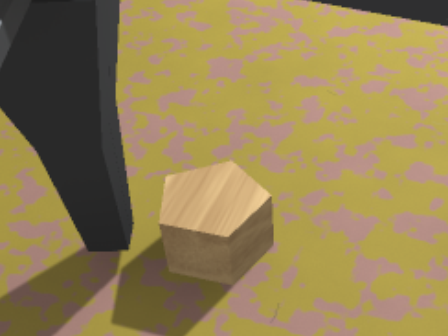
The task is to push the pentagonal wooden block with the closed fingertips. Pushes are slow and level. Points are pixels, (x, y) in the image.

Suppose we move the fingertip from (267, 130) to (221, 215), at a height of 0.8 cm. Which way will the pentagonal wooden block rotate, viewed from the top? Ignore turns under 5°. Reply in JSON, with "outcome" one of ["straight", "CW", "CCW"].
{"outcome": "straight"}
